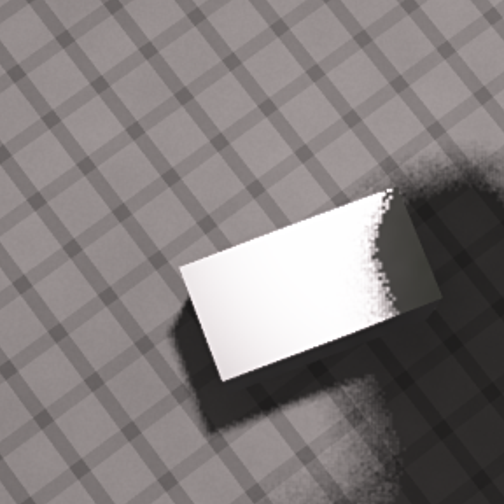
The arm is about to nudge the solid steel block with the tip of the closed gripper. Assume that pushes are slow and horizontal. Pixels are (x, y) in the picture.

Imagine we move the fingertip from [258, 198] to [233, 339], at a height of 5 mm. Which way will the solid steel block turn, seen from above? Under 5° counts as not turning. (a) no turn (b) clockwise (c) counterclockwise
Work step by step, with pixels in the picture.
In the picture, it goes mostly down.
The center of mass is at [309, 294]. Projected to the push's height, it's at [309, 300].
The push's line passes left of the center of mass.
Pushing down, left of the center of mass, turns it counterclockwise.
Answer: c
